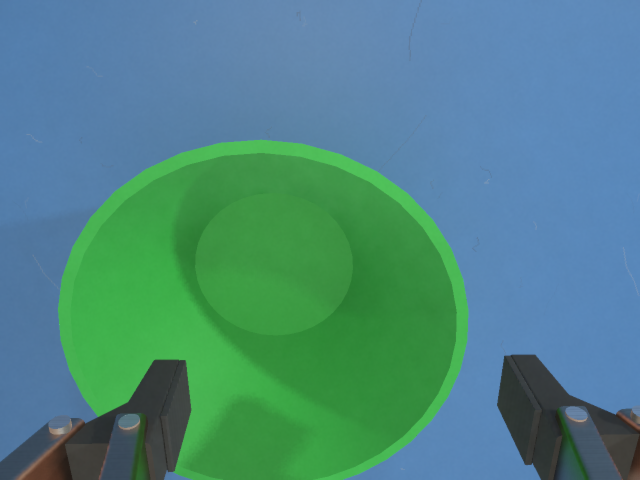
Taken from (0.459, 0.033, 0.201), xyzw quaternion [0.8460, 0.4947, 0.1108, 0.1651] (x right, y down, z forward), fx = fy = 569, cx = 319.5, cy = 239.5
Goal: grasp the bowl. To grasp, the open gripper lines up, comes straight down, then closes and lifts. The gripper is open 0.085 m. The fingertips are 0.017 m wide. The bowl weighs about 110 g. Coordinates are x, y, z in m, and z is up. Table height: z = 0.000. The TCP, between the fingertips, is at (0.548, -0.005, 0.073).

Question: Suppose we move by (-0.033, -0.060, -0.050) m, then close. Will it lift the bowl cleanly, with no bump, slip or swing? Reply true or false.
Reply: false

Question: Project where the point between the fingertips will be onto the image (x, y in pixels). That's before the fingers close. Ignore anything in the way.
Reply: (141, 297)
